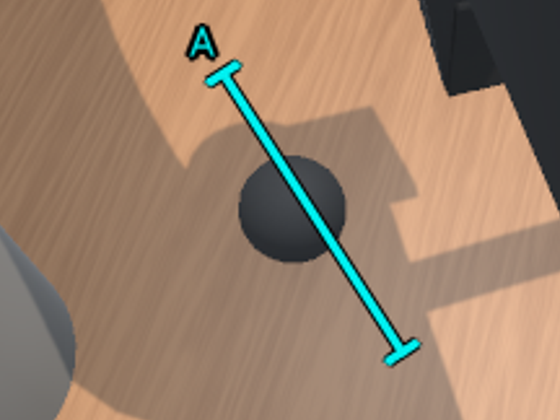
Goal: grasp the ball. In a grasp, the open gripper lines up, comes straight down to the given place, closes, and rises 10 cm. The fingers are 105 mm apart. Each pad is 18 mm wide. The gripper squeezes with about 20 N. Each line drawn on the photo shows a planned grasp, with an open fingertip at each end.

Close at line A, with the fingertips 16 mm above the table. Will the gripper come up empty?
No.
